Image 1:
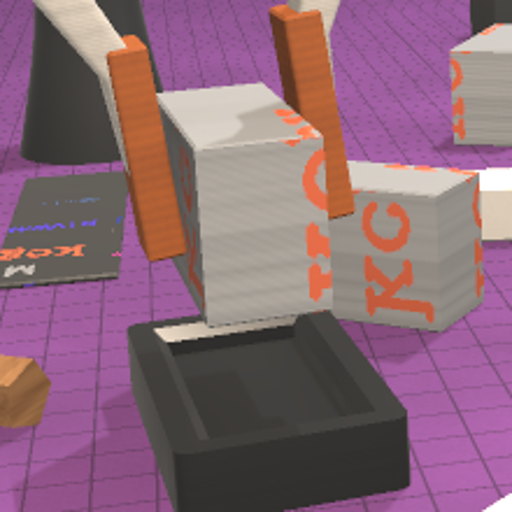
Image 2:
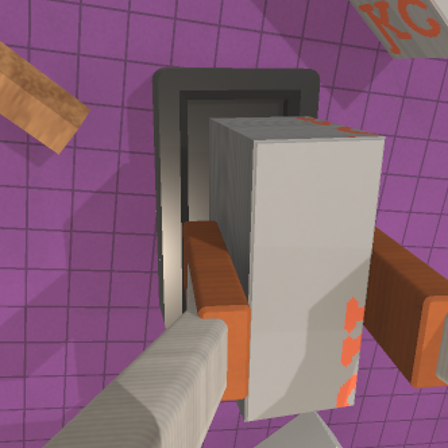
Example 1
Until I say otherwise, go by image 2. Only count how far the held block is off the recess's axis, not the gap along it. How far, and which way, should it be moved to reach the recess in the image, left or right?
1.0 mm right
